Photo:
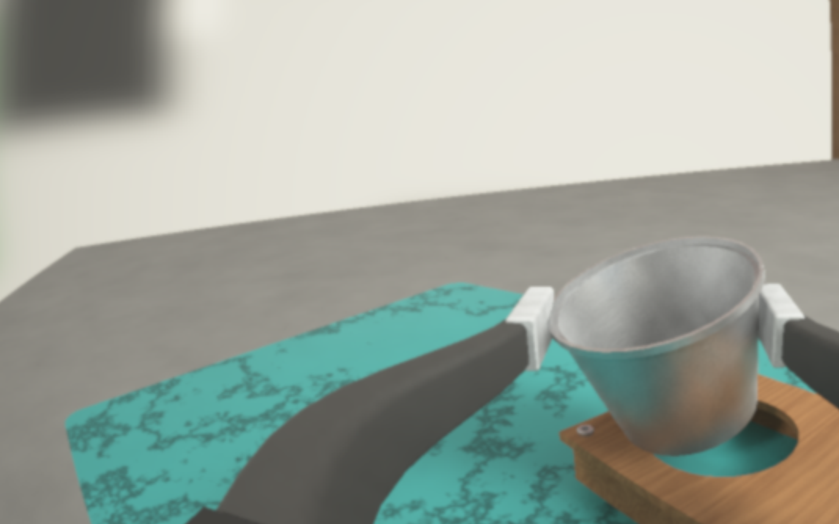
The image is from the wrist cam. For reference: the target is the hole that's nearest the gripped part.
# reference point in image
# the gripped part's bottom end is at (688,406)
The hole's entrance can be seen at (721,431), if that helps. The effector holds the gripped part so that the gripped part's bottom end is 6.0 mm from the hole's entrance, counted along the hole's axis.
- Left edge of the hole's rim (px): (643,429)
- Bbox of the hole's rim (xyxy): [643, 395, 799, 476]
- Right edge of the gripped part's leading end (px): (756,395)
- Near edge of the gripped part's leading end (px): (688,454)
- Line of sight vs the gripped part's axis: 51 degrees
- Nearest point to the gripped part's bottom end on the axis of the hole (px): (722,413)
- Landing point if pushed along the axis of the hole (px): (688,424)
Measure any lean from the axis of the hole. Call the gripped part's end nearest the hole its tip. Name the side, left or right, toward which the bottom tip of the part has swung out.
right
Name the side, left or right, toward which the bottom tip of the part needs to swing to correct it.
left
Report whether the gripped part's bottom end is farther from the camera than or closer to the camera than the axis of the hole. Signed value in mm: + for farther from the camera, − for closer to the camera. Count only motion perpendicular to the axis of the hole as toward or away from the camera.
4
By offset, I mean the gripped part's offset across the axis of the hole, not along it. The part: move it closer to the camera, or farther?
Closer
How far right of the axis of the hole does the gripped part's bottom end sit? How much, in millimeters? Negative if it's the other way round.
-9
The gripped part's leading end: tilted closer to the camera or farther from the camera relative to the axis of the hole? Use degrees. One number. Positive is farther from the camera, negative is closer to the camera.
11
